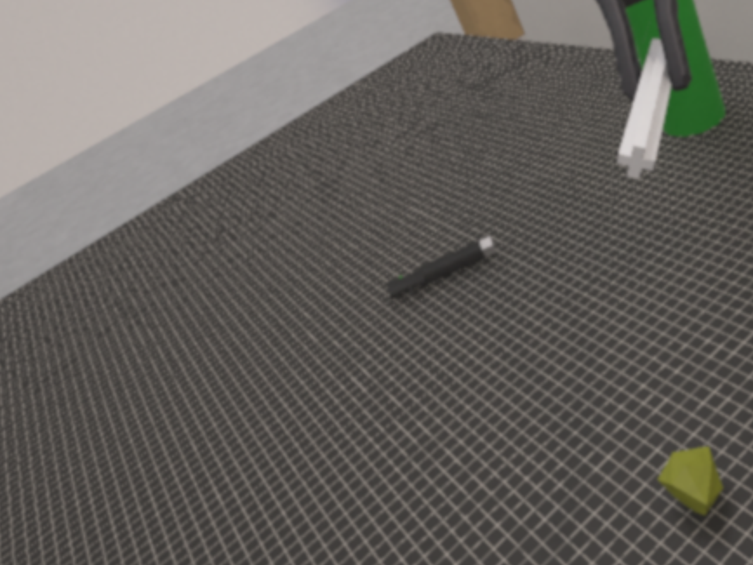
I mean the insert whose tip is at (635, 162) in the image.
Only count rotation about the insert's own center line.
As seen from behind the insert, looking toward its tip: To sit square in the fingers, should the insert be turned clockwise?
yes
